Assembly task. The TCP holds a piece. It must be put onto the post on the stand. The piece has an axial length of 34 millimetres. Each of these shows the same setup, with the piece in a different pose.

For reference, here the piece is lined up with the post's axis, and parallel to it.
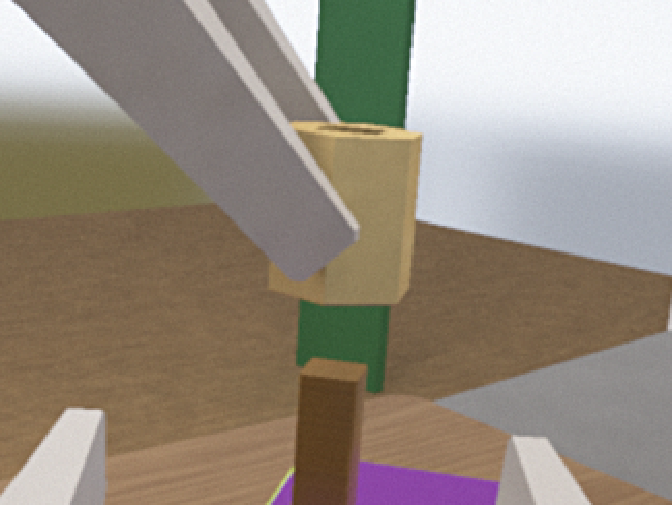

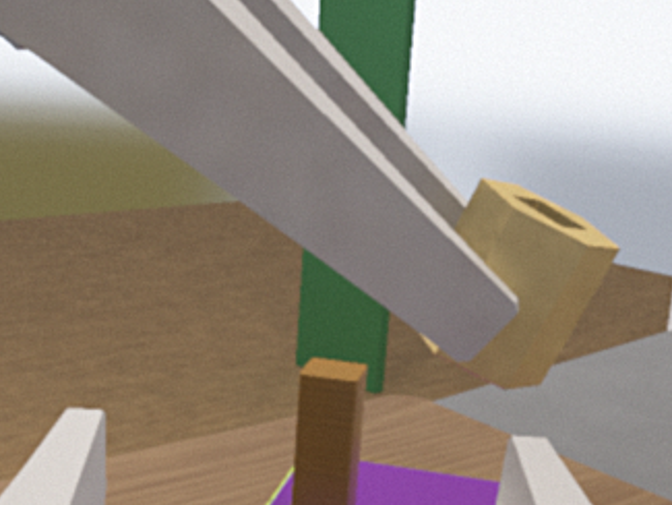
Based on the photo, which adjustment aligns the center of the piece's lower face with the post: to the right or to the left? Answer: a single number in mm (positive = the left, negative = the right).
29.4
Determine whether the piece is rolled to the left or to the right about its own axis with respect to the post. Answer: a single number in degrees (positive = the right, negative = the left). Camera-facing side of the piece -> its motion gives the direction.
-27
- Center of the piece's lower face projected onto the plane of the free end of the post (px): (469, 384)
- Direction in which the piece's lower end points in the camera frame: [-0.42, 0.85, 0.33]

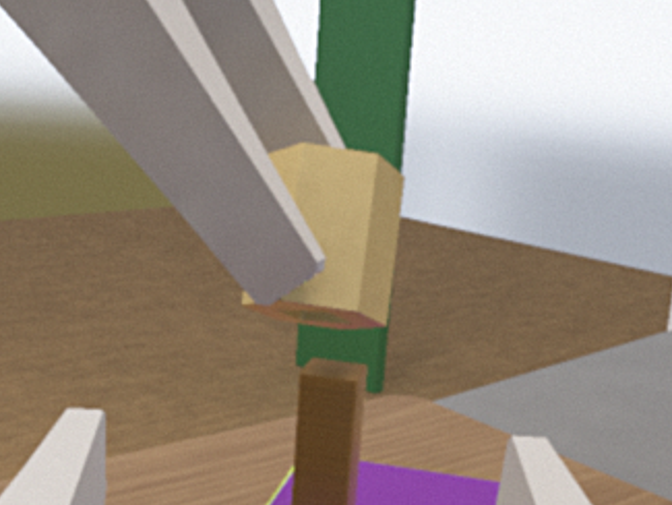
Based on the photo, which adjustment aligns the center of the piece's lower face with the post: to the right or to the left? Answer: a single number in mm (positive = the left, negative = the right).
-5.1
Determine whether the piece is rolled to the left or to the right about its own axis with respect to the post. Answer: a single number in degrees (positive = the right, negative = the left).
-14
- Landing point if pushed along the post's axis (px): (310, 366)
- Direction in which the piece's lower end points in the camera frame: [-0.13, 0.98, -0.15]

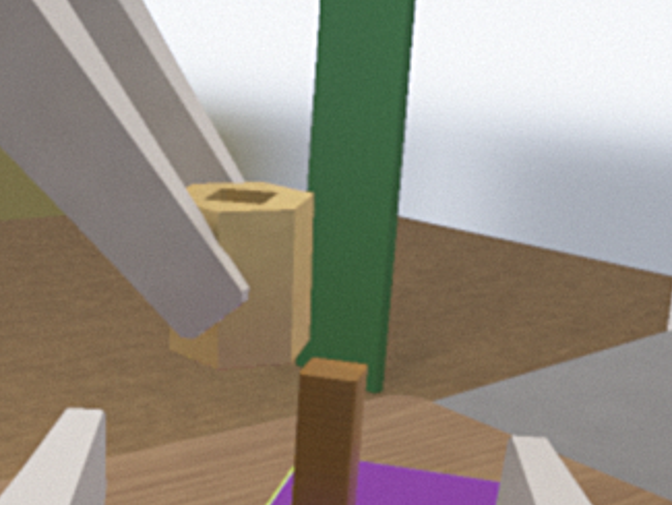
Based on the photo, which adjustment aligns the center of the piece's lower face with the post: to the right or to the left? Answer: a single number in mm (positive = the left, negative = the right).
-20.8
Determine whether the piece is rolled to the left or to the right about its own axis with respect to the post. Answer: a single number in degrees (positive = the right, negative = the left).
0
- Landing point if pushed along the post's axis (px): (240, 355)
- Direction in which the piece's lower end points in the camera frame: [-0.03, 0.95, 0.32]
